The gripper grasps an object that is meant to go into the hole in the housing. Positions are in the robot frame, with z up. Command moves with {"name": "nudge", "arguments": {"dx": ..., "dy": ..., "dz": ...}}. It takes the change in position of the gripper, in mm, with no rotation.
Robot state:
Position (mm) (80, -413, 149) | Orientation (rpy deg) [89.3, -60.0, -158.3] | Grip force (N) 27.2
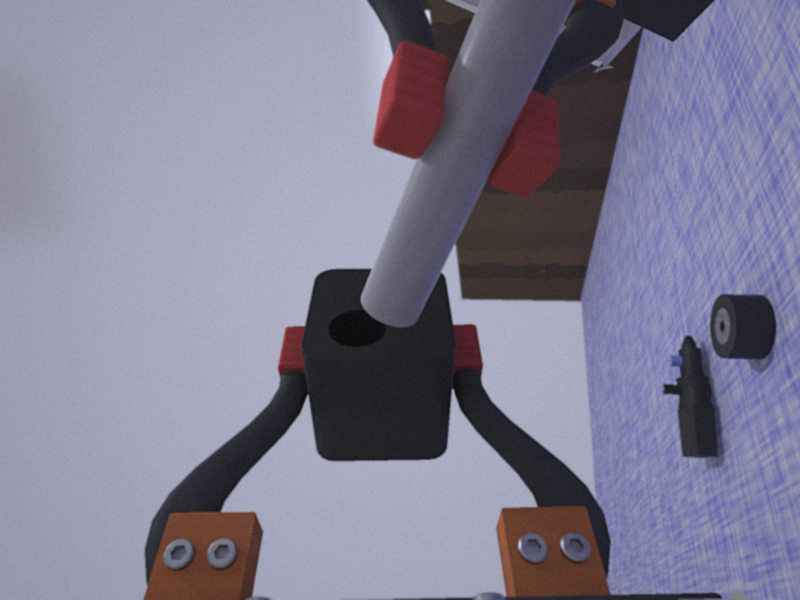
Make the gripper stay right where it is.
{"name": "nudge", "arguments": {"dx": 0, "dy": 0, "dz": 0}}
